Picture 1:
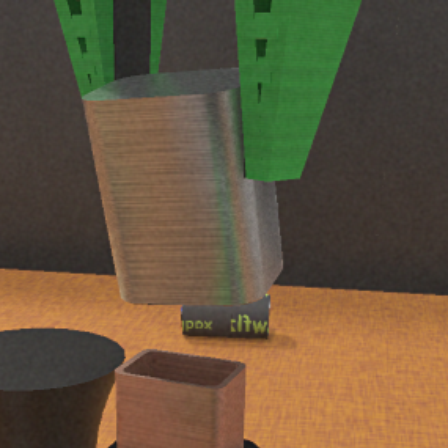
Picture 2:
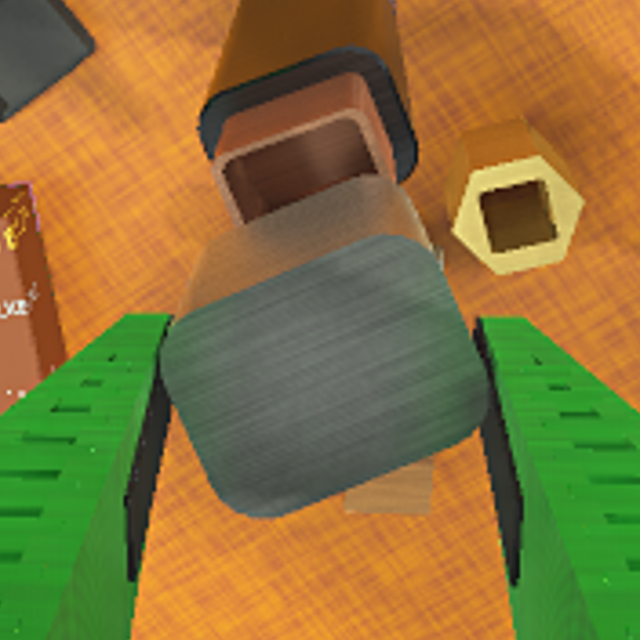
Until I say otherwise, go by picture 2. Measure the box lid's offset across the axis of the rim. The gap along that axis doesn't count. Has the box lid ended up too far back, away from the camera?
Yes
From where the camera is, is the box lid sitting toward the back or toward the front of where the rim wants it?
back
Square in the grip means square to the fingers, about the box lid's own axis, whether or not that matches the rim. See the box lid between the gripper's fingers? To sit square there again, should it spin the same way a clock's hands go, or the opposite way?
It should spin the same way as a clock's hands, by 23.7°.
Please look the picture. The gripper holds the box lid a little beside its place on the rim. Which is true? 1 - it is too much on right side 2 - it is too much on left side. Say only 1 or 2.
1
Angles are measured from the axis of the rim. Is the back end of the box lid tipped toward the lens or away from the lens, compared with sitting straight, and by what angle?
Toward the lens, 11.0°
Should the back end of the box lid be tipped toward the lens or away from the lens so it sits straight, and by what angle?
Away from the lens, 11.0°
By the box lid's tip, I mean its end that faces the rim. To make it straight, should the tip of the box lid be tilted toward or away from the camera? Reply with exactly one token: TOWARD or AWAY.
TOWARD
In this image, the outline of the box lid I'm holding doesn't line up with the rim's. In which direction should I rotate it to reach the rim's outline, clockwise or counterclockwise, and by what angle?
Clockwise, 2.0°.
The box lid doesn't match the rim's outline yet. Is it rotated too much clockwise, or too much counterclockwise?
It's rotated too much counterclockwise.
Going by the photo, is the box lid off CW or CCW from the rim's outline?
It's off 2.0° CCW.
